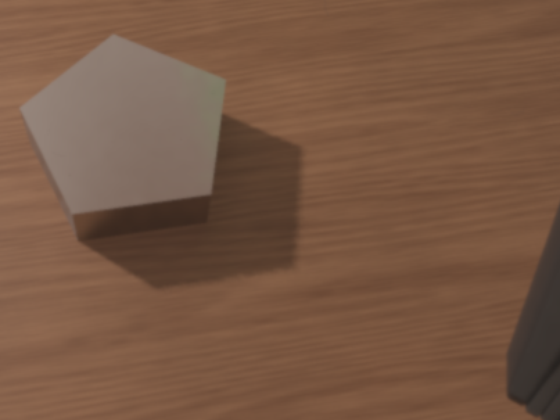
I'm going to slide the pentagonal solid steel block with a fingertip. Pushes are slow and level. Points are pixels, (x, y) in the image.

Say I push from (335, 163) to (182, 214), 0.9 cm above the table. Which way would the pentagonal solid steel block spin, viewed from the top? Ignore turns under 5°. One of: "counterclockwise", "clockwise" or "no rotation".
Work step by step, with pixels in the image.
In the image, it goes mostly left.
The center of mass is at (129, 138).
The push's line passes below the center of mass.
Pushing left, below the center of mass, turns it clockwise.
Answer: clockwise
